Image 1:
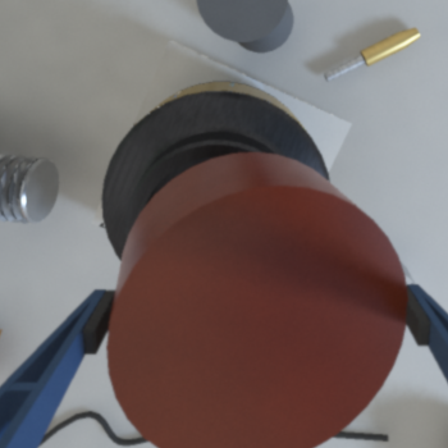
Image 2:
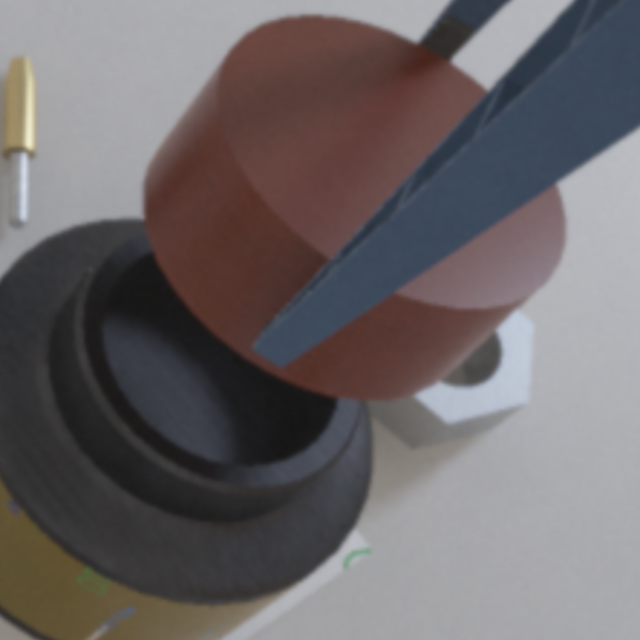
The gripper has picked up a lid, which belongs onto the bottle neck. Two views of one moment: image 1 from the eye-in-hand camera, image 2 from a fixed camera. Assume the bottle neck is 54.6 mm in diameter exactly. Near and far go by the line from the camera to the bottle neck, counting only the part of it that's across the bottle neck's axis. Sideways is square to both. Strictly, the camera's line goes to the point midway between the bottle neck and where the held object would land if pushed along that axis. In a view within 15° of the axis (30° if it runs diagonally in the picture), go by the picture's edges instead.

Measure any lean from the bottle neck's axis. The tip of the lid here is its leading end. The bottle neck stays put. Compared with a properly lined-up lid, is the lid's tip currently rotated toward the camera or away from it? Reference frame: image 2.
The tip is rotated 8.7° toward the camera.
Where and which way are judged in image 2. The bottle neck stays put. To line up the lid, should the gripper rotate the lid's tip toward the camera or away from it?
Rotate the tip 8.7° away from the camera.
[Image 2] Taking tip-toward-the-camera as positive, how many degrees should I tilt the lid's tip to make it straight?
-8.7 degrees
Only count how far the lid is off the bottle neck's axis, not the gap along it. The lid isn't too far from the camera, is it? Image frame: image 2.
Yes, it is.
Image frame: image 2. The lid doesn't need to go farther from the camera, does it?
No, it doesn't.
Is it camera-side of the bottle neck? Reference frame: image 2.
No.
